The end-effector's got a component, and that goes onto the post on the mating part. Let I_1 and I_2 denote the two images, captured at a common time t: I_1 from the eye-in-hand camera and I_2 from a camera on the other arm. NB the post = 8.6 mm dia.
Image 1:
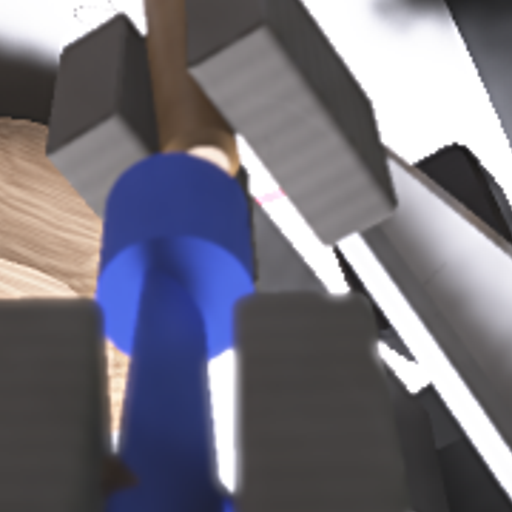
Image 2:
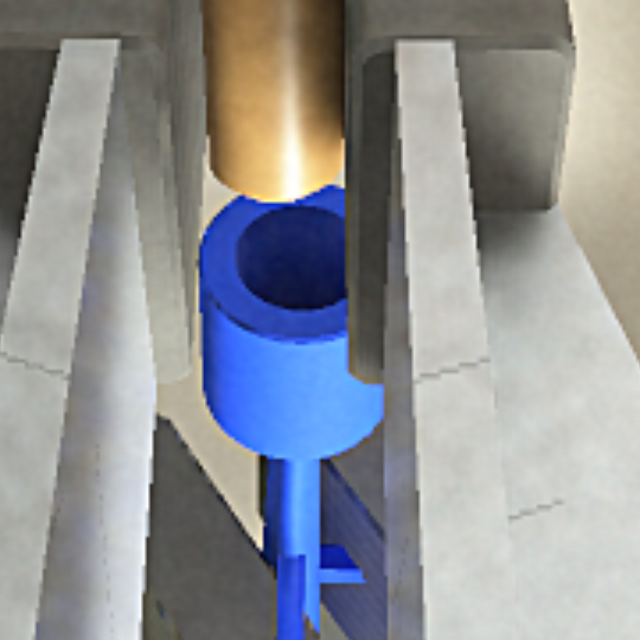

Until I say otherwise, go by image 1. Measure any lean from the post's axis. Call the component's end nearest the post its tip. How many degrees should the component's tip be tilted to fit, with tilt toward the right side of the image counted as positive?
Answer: -4.1°
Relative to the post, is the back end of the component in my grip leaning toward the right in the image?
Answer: No
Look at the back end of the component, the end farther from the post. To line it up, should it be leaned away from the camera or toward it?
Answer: Away
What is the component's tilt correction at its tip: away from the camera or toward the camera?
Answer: The tip needs 11.9° toward the camera.
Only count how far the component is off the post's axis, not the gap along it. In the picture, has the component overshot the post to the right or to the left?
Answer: It has overshot to the left.
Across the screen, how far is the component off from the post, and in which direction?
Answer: 3.5 mm to the left
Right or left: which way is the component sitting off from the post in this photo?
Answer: left
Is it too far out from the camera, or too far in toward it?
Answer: Too far in toward the camera, 3.8 mm.
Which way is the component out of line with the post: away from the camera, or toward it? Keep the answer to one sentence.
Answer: It is out of line toward the camera.
